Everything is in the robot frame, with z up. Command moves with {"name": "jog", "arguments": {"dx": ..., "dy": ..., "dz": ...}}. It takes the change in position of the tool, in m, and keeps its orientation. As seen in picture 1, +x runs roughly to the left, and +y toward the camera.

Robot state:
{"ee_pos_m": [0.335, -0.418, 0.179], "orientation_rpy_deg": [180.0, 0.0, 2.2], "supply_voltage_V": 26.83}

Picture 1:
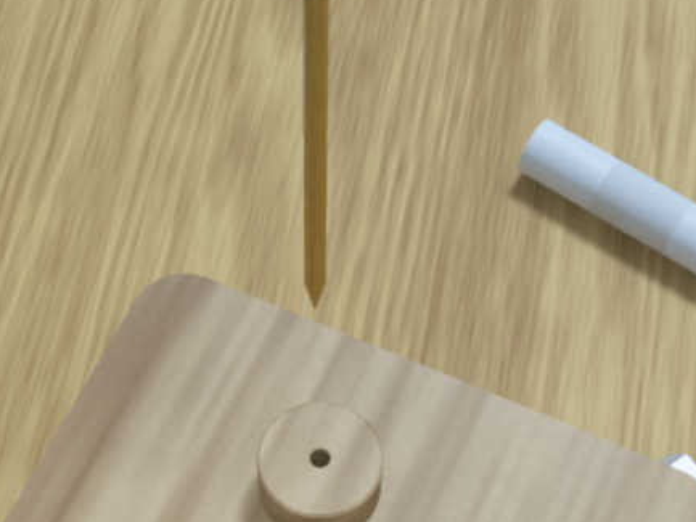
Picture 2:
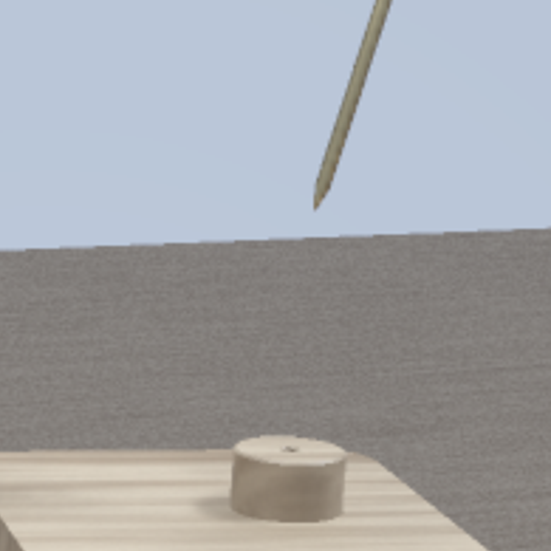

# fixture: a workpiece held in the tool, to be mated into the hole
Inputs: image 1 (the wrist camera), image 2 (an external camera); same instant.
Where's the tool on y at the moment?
-0.418 m

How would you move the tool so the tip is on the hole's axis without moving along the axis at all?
{"name": "jog", "arguments": {"dx": -0.001, "dy": 0.002, "dz": 0.000}}

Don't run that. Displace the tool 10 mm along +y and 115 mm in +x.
{"name": "jog", "arguments": {"dx": 0.115, "dy": 0.010, "dz": 0.000}}
